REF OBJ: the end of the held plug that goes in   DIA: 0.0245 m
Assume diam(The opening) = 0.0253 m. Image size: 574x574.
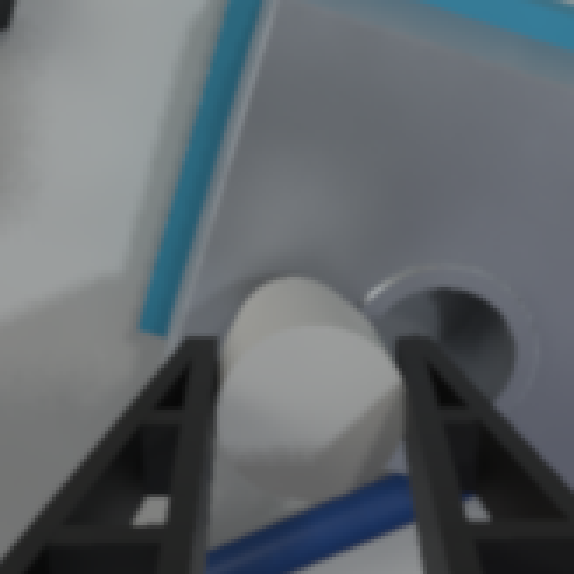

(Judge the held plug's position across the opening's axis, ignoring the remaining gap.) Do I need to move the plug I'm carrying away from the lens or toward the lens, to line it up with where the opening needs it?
I need to move it away from the lens.
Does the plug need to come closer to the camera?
No.
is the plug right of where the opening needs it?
no
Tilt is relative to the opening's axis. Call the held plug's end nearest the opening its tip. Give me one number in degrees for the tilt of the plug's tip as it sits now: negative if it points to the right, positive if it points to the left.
+5°
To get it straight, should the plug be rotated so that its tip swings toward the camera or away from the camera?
Toward the camera
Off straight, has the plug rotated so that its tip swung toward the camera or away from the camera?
Away from the camera
